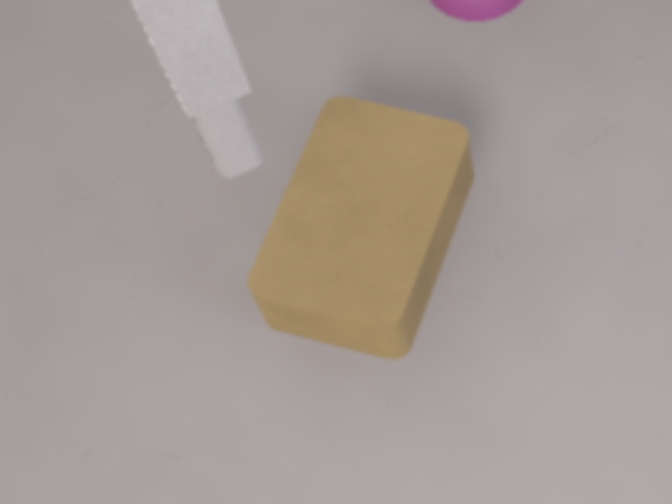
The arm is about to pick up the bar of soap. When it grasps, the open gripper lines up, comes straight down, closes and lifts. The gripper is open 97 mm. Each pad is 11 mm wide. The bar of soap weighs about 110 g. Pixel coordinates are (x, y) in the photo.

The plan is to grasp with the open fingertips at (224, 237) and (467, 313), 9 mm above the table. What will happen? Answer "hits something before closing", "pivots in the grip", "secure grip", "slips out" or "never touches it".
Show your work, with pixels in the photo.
Way in: clear.
The fingers overlap it by 17 mm from their tips.
Width at the pads: 57 mm
Once gripped, the pads press on it head-on.
Weight: about 110 g
Center of mass: (366, 225), 20 mm horizontally from the middle of where it's gripped
The pads can hold that.
Answer: secure grip
